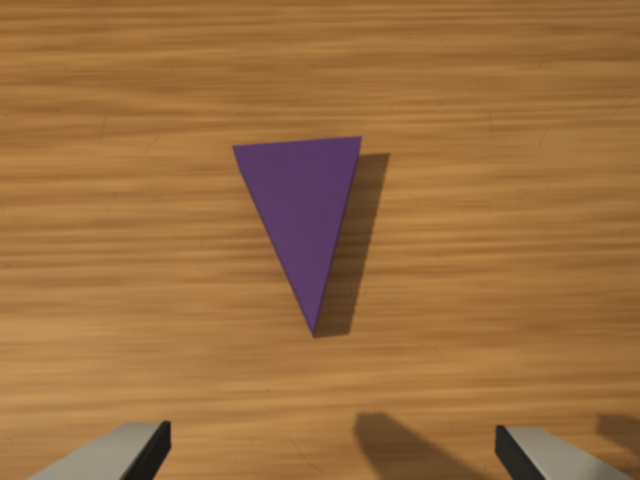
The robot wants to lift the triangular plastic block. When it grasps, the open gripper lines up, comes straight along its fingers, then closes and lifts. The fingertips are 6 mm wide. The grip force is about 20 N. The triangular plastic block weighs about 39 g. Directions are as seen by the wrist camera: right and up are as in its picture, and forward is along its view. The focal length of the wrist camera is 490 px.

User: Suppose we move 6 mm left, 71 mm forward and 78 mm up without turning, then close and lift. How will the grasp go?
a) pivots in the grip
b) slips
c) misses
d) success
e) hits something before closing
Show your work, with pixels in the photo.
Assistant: Open fingertips: (213, 140) and (407, 142)
Their height above the table: 39 mm
Way in: clear.
Between the pads: nothing. They close 19 mm short of it.
Answer: c
